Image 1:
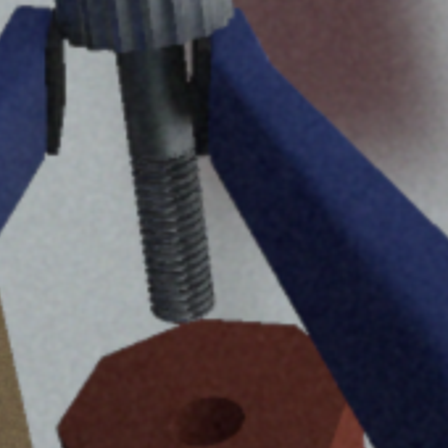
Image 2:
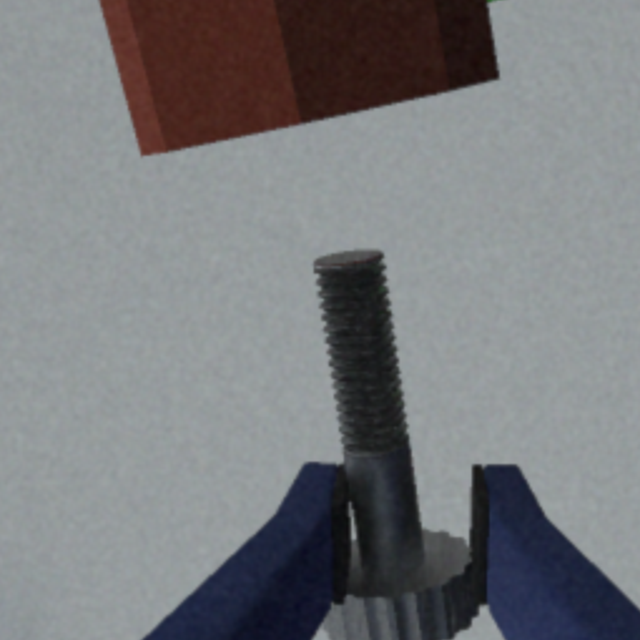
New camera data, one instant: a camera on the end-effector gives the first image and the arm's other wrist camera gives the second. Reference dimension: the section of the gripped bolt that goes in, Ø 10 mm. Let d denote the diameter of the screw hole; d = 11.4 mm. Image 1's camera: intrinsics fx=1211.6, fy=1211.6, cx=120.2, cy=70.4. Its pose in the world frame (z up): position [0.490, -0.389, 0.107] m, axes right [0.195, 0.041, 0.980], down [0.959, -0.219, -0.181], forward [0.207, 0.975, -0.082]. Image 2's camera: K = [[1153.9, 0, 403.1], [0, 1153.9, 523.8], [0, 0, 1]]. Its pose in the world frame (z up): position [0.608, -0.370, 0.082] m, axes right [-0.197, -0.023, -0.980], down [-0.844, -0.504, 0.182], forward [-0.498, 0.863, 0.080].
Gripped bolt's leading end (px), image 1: (183, 307)
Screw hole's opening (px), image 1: (207, 421)
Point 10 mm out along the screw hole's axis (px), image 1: (195, 366)
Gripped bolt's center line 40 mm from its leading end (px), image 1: (150, 56)
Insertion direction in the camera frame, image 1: [0.20, 0.91, 0.36]
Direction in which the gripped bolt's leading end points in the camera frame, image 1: [0.13, 0.93, 0.34]
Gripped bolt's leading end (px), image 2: (348, 256)
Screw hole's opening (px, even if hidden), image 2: (313, 119)
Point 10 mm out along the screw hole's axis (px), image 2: (330, 201)
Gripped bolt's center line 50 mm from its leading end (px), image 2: (397, 591)
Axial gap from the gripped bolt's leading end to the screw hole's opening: 17.7 mm
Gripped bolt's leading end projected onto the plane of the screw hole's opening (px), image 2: (318, 118)
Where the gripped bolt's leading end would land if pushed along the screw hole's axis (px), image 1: (203, 403)
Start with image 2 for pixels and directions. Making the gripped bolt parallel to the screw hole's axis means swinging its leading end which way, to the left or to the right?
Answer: Left
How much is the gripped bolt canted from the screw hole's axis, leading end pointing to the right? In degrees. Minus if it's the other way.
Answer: 4
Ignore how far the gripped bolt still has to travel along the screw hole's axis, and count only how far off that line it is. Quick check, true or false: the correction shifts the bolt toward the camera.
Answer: True
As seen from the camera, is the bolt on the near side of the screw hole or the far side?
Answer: far
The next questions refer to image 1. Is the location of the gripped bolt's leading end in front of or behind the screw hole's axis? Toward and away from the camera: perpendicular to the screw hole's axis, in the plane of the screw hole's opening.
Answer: Behind
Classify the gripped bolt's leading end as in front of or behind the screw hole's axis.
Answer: Behind
